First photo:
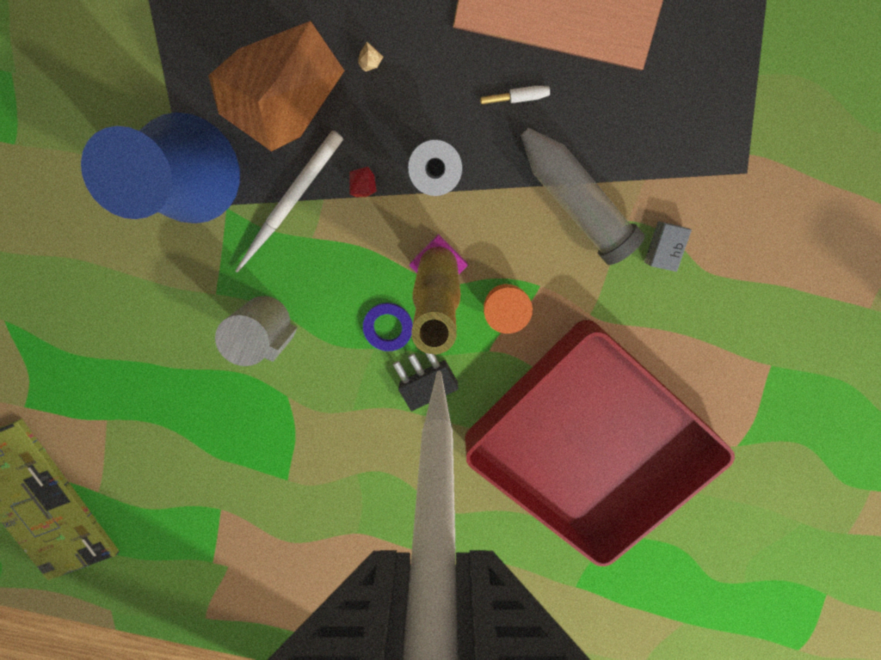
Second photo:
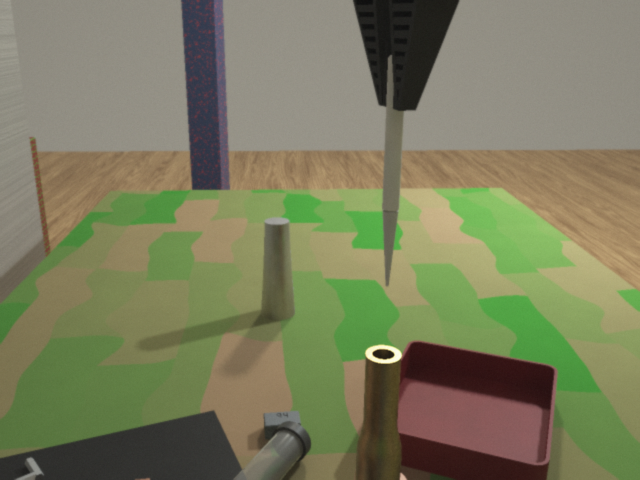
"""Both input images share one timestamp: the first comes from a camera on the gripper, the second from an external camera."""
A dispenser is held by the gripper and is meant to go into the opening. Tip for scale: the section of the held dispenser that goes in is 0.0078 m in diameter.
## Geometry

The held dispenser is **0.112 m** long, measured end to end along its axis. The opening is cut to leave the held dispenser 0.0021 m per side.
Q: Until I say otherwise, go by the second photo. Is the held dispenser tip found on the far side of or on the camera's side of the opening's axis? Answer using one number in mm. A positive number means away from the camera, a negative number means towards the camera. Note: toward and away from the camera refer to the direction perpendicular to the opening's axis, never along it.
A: 3
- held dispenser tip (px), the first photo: (439,373)
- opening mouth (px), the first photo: (434,333)
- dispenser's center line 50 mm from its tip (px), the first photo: (436,452)
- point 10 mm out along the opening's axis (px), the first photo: (433,341)
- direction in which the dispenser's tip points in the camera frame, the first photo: [0.00, -0.31, 0.95]
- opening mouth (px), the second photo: (383,354)
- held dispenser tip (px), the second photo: (387,285)
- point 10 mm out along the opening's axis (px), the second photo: (384,336)
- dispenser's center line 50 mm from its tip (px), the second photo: (391,189)
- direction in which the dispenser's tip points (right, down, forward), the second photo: [-0.01, 0.95, 0.32]
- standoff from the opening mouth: 37 mm
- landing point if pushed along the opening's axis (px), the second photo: (384,351)
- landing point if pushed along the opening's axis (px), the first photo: (440,336)
